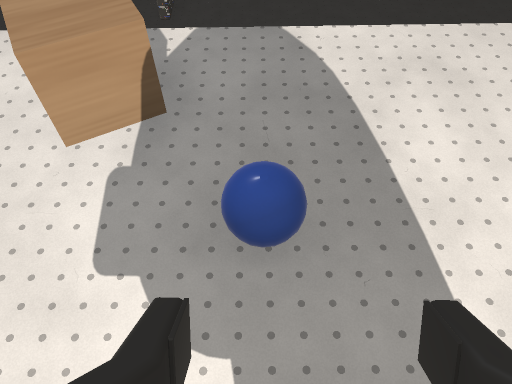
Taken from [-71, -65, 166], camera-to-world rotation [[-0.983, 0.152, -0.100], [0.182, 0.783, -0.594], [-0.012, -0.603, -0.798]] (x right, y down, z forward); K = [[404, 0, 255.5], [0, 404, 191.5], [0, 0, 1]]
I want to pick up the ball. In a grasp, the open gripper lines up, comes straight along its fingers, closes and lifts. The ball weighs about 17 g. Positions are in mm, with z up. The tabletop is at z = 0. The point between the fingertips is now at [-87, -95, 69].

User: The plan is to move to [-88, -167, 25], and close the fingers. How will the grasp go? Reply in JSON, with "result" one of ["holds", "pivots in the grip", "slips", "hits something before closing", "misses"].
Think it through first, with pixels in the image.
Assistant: Open fingertips: [192, 197] and [319, 198]
Their height above the table: 25 mm
Way in: clear.
The fingers overlap it by 15 mm from their tips.
Width at the pads: 36 mm
Once gripped, the pads press on it about 15° from head-on.
Weight: about 17 g
Center of mass: [263, 204]
The pads can hold that.
Answer: {"result": "holds"}
